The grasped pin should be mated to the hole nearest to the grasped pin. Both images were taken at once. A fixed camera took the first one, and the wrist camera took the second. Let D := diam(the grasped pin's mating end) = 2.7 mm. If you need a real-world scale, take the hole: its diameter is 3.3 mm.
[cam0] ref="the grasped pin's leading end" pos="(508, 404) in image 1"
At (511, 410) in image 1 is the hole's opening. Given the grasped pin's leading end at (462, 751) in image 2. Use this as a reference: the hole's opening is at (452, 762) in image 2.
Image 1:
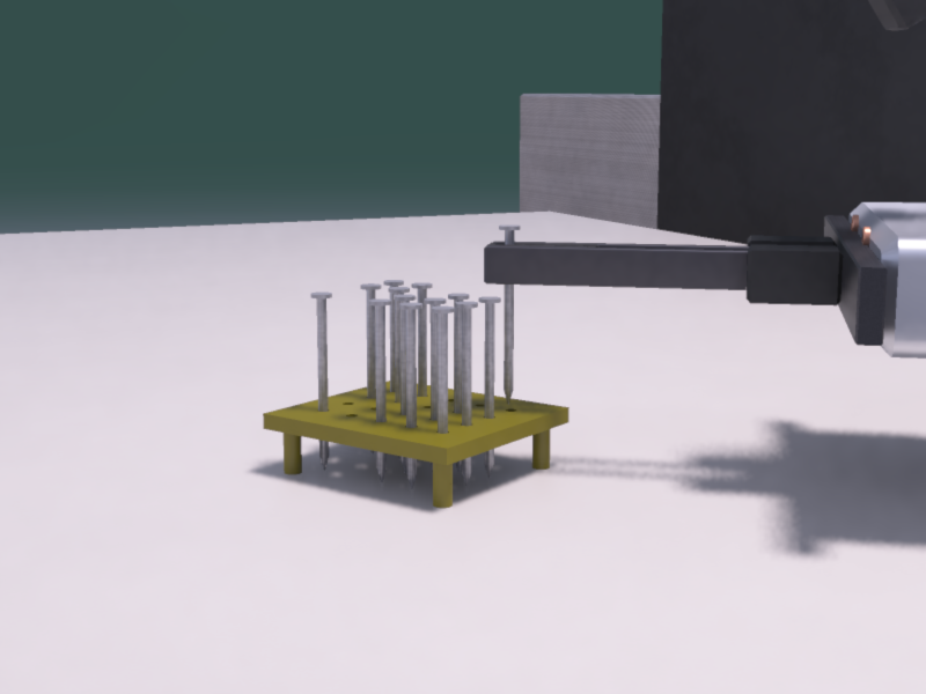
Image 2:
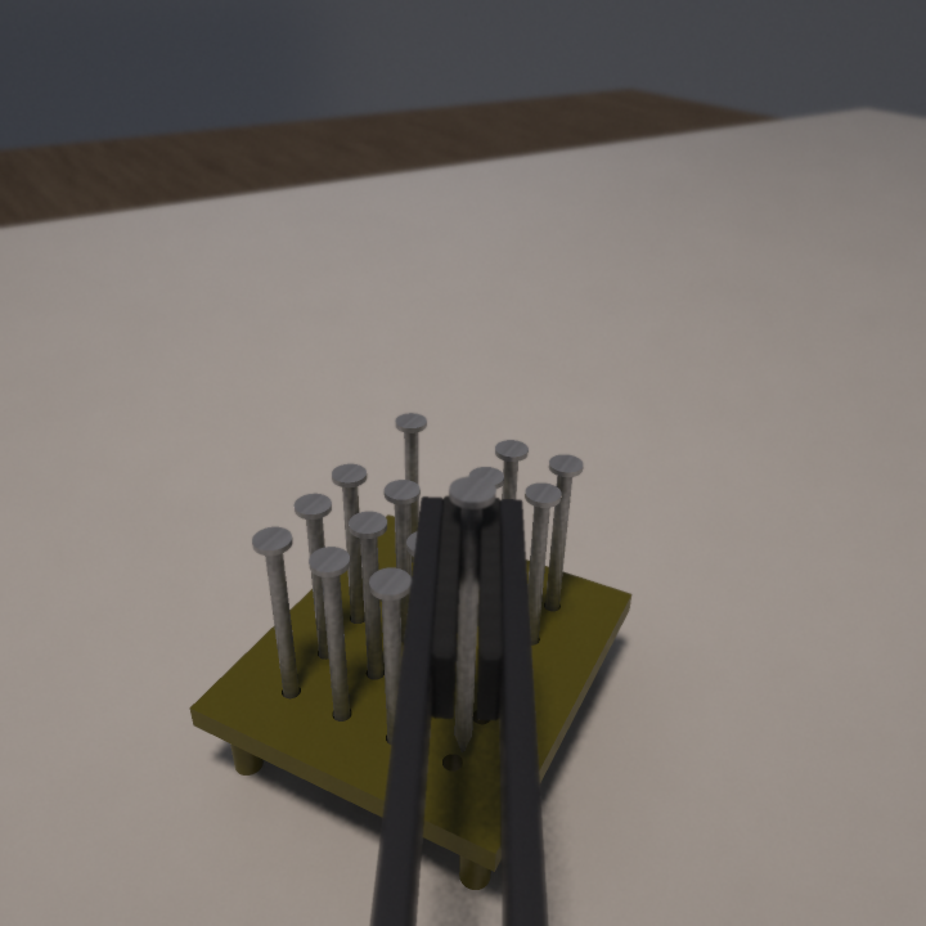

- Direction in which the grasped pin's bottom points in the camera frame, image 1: [0.00, 0.98, 0.18]
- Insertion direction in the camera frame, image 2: [-0.02, 0.85, 0.53]
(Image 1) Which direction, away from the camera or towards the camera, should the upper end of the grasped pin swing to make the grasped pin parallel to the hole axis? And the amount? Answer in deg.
0 degrees
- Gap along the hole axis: 1.3 mm
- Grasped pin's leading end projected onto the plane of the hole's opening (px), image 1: (508, 408)
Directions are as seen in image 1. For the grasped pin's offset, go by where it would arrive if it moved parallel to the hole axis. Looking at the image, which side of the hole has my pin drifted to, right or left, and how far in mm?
Left, 0.8 mm
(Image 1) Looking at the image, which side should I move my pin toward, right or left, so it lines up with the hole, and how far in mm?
Right, 0.8 mm
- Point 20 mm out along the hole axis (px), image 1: (511, 338)
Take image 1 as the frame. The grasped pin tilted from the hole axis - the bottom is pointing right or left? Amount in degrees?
0 degrees
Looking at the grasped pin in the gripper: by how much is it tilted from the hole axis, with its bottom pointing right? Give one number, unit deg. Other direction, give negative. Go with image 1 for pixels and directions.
0
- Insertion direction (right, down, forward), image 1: [0.00, 0.98, 0.18]
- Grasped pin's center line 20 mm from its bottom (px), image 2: (466, 658)
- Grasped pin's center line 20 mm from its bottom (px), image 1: (508, 332)
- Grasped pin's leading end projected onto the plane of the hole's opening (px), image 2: (462, 757)
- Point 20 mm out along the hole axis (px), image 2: (454, 670)
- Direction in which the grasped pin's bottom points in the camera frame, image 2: [-0.03, 0.85, 0.53]
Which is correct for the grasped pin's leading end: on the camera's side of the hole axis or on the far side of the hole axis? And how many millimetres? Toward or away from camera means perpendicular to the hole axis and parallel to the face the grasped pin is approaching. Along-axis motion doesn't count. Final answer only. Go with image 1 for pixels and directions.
1.7 mm to the far side
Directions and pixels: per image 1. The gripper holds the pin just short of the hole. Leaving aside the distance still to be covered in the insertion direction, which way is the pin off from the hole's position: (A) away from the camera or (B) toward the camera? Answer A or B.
A
